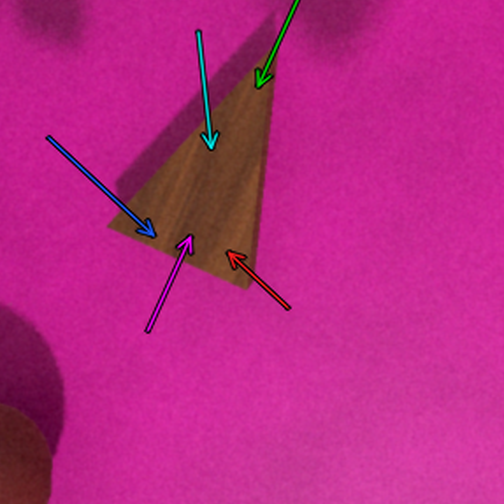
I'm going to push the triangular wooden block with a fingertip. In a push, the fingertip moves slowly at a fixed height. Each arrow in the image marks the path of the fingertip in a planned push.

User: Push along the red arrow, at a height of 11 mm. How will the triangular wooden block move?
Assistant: It slides, and turns clockwise by about 20° (seen from above).
